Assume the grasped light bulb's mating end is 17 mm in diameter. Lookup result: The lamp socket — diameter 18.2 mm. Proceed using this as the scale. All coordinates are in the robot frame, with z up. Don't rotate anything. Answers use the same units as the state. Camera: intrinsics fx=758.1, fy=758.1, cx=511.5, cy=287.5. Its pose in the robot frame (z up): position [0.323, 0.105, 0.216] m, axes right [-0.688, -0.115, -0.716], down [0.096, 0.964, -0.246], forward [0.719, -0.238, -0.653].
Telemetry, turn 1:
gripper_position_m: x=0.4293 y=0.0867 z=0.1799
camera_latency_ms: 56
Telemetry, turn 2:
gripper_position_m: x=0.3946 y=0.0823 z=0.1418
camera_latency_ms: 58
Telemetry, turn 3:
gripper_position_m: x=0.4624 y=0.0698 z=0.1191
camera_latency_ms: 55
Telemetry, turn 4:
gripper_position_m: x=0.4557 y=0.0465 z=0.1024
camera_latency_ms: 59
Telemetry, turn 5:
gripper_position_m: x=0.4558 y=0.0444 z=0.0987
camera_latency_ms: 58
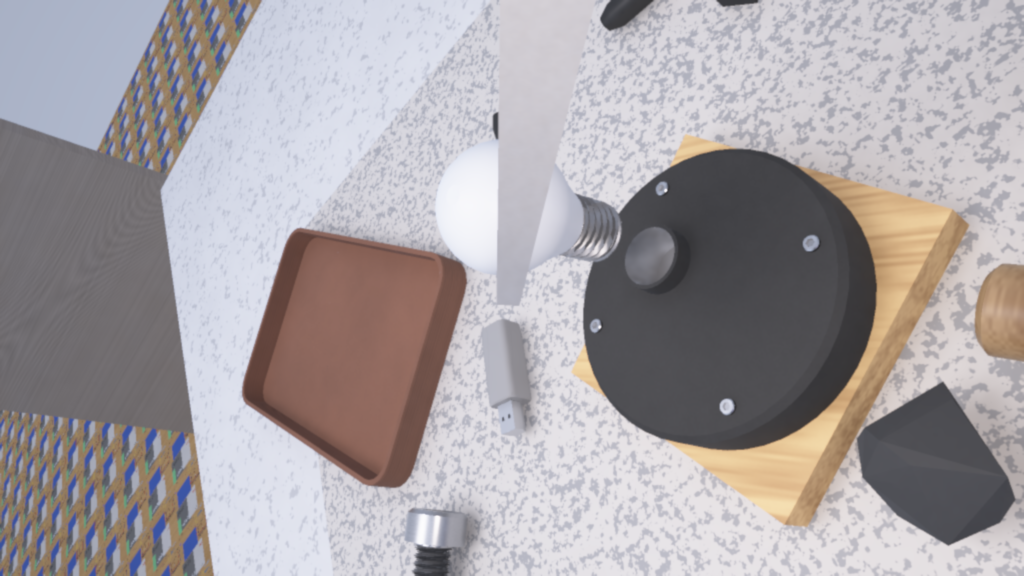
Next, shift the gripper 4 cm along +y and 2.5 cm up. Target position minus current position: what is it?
x=0.0000 y=0.0400 z=0.0250
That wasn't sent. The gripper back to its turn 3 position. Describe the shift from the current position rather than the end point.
x=0.0066 y=0.0254 z=0.0204
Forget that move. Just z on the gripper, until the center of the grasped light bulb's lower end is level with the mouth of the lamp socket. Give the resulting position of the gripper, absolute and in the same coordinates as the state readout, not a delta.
x=0.4558 y=0.0444 z=0.0703
